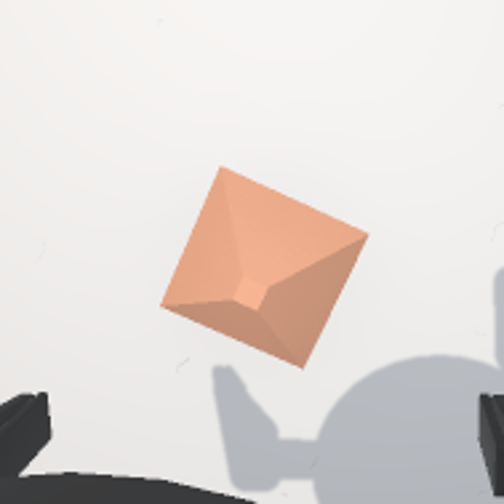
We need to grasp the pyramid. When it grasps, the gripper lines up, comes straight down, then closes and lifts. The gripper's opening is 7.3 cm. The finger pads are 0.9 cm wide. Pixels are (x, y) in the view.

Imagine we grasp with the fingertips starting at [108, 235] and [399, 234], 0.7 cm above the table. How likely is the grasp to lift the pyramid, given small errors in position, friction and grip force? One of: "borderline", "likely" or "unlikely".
unlikely
